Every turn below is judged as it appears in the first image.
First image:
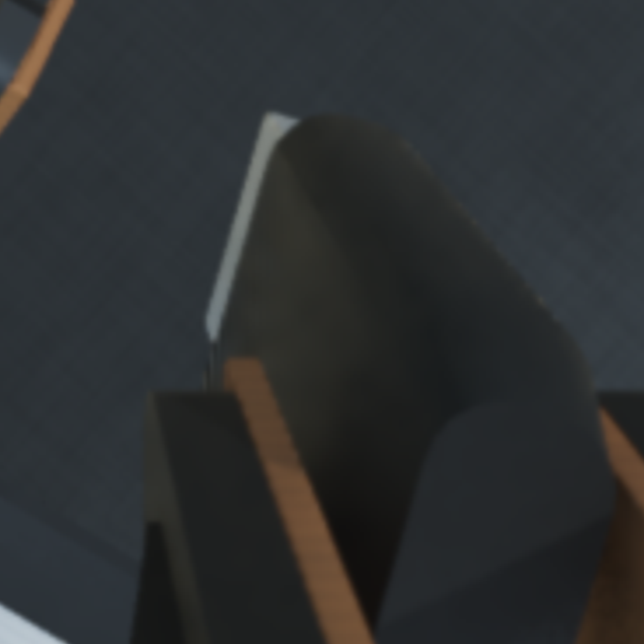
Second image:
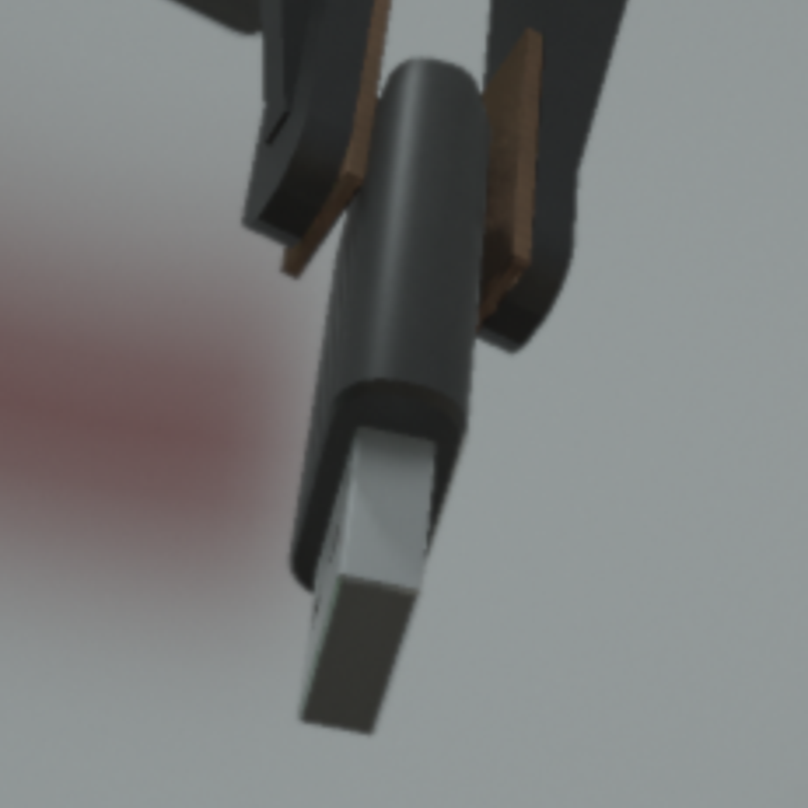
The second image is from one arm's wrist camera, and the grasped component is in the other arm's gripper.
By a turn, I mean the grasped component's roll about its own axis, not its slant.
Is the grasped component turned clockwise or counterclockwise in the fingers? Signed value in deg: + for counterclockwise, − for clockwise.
-16
